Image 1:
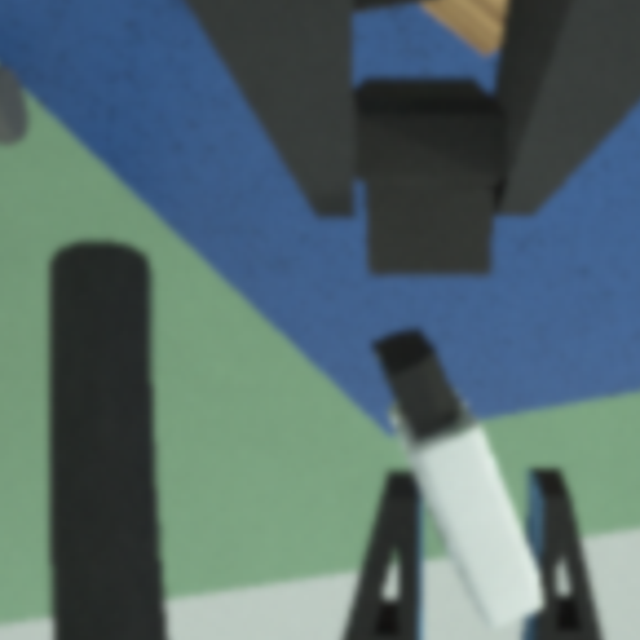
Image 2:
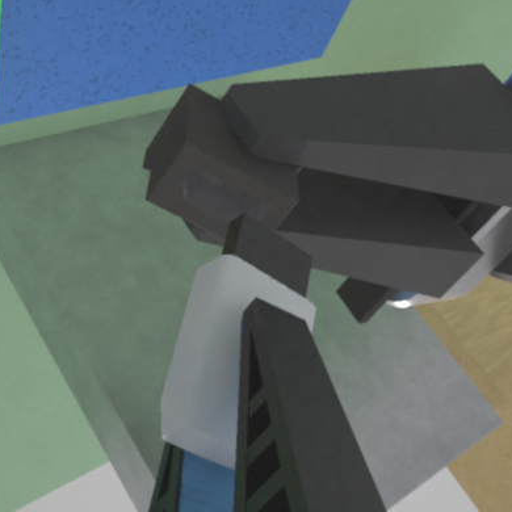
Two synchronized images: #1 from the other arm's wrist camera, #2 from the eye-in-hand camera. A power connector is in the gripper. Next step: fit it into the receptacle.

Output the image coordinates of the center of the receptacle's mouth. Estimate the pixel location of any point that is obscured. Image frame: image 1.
[424, 252]
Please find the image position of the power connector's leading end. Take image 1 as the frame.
[403, 347]
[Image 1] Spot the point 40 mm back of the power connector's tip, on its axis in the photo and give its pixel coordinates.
[493, 571]
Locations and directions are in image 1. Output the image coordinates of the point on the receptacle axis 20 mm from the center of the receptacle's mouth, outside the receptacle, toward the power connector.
[424, 379]
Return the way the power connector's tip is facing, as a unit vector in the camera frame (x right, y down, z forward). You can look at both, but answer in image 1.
[-0.35, -0.86, -0.36]
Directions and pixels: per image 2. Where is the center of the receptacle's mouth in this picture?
[222, 201]
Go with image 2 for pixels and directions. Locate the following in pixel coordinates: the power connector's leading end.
[267, 241]
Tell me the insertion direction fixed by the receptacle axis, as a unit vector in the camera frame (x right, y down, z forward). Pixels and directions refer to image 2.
[-0.04, -0.56, 0.83]
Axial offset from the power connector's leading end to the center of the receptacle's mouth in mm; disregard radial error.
11.9 mm
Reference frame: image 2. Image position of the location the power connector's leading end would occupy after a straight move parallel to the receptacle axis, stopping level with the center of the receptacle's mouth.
[266, 207]
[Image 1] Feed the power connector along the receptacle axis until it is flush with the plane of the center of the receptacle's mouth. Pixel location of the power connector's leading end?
[402, 267]
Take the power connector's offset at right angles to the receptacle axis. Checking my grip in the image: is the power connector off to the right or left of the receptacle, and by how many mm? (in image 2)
Right, 9.2 mm
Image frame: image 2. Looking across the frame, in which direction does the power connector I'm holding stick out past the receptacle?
To the right.
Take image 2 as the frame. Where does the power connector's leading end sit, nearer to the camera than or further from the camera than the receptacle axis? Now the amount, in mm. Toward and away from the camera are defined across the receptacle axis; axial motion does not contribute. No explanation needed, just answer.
Further, 1.5 mm
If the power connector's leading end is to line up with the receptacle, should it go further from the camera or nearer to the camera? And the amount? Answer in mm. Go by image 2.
Nearer, 1.5 mm
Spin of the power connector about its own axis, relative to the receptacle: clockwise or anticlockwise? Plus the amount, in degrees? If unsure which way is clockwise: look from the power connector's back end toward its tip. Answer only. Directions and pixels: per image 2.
Clockwise, 8°
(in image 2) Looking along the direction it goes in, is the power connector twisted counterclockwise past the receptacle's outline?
No.
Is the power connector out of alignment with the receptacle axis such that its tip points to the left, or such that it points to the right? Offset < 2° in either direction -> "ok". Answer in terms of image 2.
Right
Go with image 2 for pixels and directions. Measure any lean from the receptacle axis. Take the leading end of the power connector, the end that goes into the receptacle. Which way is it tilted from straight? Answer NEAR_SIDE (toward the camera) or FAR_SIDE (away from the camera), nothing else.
NEAR_SIDE
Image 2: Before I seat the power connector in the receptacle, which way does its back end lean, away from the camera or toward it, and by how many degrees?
Away from the camera, by 18 degrees.
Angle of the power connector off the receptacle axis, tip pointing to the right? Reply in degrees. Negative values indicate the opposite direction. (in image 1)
-21
